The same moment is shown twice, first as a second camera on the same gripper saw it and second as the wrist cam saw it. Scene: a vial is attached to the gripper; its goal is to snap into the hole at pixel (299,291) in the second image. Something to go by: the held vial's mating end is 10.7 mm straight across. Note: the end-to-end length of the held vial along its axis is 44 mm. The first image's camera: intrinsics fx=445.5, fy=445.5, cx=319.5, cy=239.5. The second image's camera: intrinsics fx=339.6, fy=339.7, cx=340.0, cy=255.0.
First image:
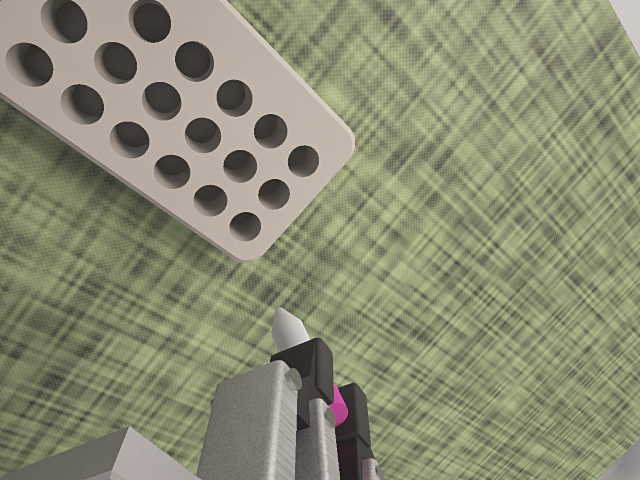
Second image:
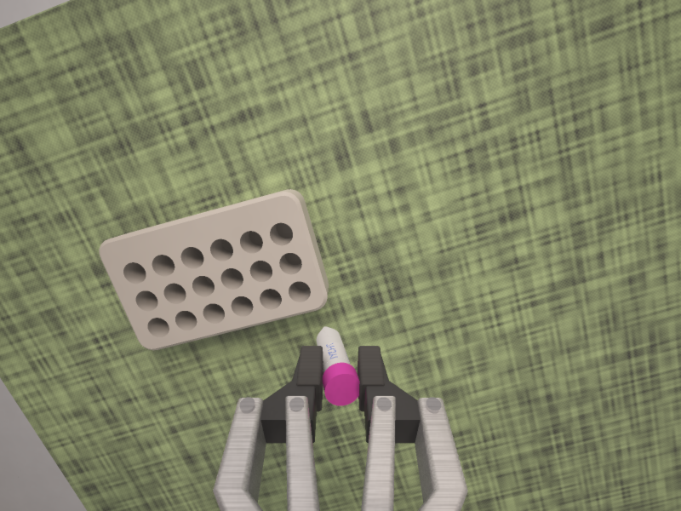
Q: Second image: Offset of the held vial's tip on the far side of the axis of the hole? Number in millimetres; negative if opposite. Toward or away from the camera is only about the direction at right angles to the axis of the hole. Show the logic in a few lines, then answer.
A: The second image: tip at (325, 329), hole at (299, 291)
The first image: tip at (279, 310), hole at (245, 227)
Let g be the gap along the axis, d the offset away from the second image's camera, and s the offset to the right in the second image
s ≈ 17.0 mm
In the second image it looks 12.7 mm out along the axis: 0.37 g + 0.92 d - 0.11 s = 12.7
In the first image it looks 0.5 mm across the axis (right is positive): -1.0 d + 0.05 s = 0.5
Solving: g = 38.5 mm, d = 0.4 mm
So: 0.4

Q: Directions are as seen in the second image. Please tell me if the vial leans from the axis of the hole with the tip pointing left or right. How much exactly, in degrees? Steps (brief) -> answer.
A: Tip at (325, 329)
30 mm back along its center line: (336, 365)
If it were straight, that would be at (322, 364)
The difference has a component of 14.2 px right
At about 2.6 px/mm, that's 14.2 / 2.6 = 5.5 mm
Its tail end leans asin(5.5 / 30) = 11° that way, so its tip points left
So: Left, 11°
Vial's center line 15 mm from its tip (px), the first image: (292, 341)
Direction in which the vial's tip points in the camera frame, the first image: [-0.35, -0.53, 0.77]
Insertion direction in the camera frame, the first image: [-0.29, -0.39, 0.88]
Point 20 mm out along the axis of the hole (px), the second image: (295, 305)
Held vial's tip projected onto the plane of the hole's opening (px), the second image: (328, 298)
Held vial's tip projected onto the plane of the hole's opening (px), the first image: (260, 261)

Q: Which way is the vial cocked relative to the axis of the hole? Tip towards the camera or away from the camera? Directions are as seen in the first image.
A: Towards
